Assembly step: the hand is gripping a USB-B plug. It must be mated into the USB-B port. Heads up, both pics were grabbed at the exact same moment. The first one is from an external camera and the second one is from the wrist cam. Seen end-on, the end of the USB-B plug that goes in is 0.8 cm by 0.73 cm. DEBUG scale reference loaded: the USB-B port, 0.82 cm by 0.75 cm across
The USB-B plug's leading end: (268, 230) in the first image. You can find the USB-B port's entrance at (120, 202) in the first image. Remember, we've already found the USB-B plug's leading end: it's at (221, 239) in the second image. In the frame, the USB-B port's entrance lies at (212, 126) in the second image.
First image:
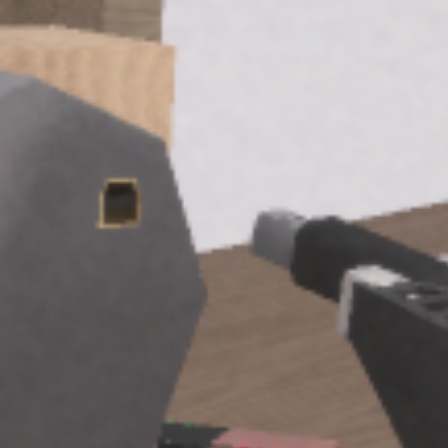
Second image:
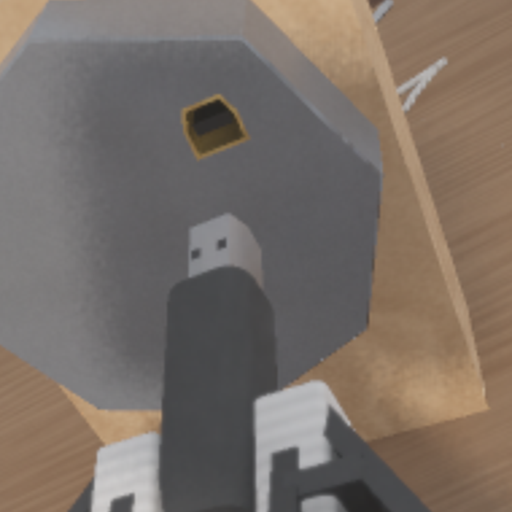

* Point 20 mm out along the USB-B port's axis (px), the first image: (191, 219)
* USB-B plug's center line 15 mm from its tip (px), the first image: (327, 255)
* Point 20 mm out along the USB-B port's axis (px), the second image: (202, 191)
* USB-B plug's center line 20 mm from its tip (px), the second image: (221, 351)
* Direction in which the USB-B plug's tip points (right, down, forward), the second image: [0.00, -0.79, 0.61]
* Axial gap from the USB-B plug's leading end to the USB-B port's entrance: 35.4 mm
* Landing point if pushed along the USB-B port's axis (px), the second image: (235, 114)
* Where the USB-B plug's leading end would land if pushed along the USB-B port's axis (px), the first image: (138, 199)

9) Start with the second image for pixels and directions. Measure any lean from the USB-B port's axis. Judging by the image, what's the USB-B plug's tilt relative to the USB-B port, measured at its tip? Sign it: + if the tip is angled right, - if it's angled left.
-4°

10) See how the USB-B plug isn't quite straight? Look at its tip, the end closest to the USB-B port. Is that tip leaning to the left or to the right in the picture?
Left

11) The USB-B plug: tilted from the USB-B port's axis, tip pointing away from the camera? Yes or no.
No

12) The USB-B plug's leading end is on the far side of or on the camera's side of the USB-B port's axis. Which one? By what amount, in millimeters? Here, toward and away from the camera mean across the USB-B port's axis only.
2.5 mm to the camera's side

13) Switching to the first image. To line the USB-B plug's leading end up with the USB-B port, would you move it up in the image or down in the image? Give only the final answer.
Down

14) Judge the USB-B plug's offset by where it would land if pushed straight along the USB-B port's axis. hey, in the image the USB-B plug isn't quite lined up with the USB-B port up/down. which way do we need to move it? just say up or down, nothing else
down
